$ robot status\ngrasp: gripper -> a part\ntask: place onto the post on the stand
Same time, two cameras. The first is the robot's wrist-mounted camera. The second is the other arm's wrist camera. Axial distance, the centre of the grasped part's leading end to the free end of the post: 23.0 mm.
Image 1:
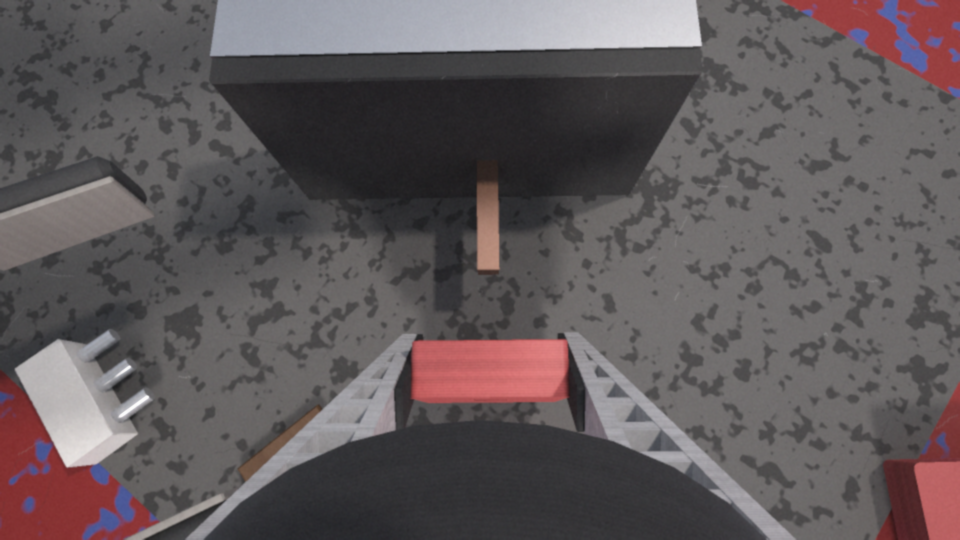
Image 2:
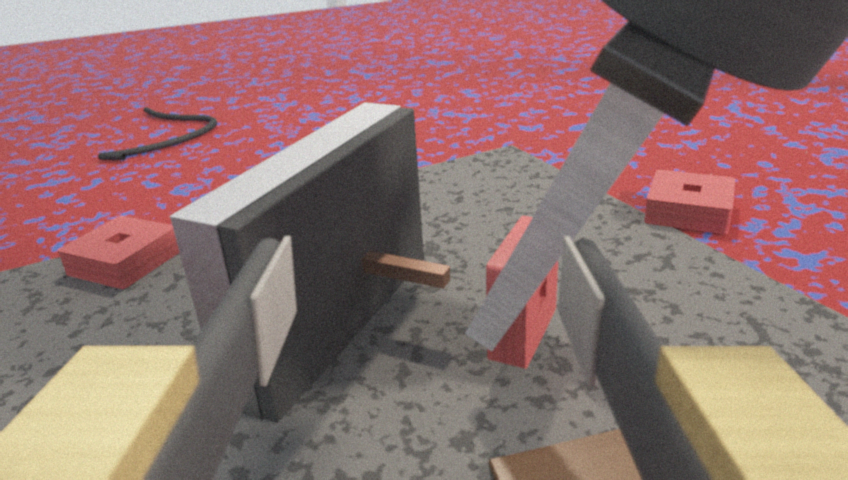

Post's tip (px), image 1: (488, 272)
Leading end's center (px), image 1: (490, 349)
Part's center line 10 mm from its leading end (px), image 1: (490, 385)
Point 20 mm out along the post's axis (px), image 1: (489, 339)
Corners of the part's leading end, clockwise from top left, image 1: (410, 340), (568, 339), (553, 356), (428, 357)
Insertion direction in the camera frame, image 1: [-0.01, -0.96, 0.27]
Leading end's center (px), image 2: (505, 285)
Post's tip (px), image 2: (446, 277)
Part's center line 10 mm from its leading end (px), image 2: (532, 291)
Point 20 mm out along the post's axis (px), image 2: (497, 287)
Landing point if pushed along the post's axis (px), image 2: (446, 274)
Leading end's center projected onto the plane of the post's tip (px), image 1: (489, 271)

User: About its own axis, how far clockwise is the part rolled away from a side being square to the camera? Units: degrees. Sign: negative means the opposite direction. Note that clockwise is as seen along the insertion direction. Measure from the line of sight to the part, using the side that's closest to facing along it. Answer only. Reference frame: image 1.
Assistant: 0

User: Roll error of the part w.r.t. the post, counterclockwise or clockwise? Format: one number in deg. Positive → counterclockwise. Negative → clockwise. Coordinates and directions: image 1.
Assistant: 0

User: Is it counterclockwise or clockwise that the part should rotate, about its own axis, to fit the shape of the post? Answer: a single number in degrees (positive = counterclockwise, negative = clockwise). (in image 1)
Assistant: 0

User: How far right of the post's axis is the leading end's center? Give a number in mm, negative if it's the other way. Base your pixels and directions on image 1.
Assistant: 0.3

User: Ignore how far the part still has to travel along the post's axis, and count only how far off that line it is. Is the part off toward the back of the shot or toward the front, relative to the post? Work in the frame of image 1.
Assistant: Toward the front
